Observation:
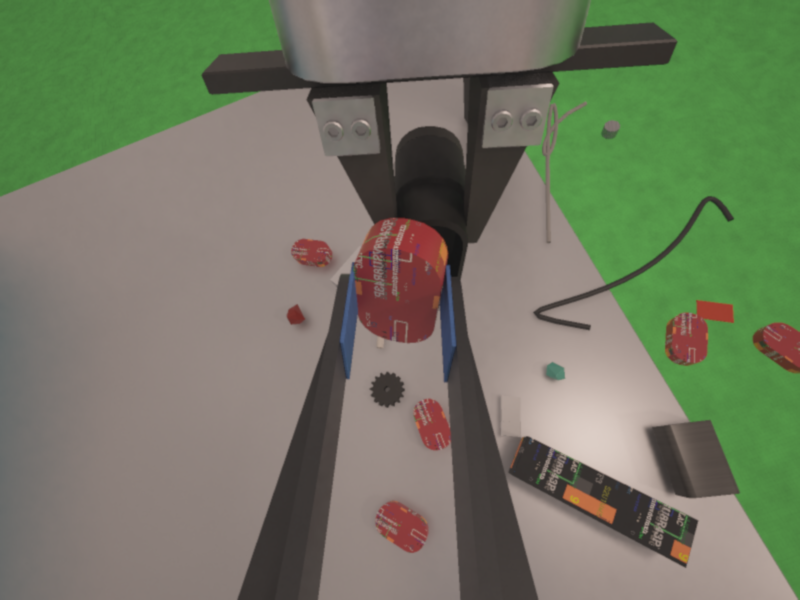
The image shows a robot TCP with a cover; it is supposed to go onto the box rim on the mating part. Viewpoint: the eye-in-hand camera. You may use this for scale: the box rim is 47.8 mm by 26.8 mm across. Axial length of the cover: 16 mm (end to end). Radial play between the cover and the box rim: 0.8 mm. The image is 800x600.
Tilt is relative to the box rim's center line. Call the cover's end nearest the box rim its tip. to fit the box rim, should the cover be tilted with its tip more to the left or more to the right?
left

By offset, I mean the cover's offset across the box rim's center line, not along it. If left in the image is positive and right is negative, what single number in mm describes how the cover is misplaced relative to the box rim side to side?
+10.0 mm

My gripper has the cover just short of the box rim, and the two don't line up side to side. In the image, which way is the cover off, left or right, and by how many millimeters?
Left, 10.0 mm

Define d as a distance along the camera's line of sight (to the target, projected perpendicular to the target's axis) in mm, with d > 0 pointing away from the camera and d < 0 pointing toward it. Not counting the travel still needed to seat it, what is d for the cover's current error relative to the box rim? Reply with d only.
-3.3
